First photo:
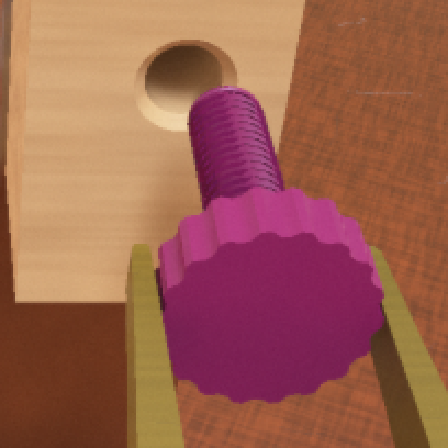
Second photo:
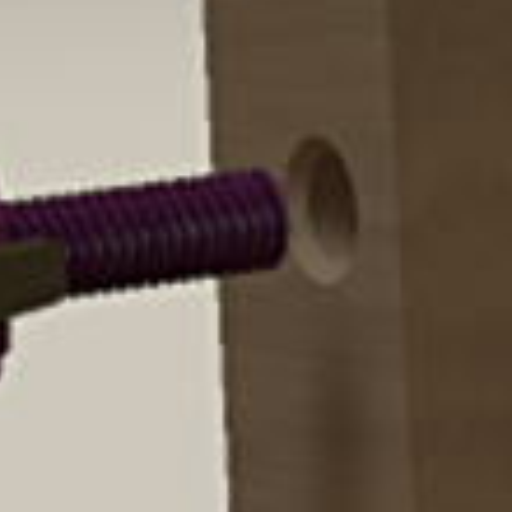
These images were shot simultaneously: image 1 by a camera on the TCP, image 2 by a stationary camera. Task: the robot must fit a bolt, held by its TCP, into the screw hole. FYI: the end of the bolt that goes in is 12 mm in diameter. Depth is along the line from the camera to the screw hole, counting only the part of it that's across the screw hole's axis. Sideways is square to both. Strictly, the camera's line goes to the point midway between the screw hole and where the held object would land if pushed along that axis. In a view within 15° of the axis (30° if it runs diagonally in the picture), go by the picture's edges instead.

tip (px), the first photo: (225, 117)
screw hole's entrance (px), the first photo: (186, 86)
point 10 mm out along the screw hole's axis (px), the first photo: (197, 119)
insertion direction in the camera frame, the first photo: [0.00, -0.65, 0.76]
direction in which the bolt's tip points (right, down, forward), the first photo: [0.06, -0.67, 0.74]
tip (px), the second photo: (267, 218)
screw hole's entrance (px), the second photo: (320, 209)
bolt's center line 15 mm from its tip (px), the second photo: (146, 235)
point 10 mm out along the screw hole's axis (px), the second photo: (243, 218)
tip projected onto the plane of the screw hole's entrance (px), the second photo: (340, 210)
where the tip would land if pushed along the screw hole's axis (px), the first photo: (213, 86)

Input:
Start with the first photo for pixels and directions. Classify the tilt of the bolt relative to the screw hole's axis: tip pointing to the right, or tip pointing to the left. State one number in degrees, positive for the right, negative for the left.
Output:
3.7

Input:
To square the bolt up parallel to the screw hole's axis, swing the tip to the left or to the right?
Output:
left

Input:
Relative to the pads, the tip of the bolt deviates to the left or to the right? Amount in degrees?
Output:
3.3° right

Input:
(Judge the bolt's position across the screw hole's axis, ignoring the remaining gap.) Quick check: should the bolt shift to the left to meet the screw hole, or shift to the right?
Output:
It should shift to the left.

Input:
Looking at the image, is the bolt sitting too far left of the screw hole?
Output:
No
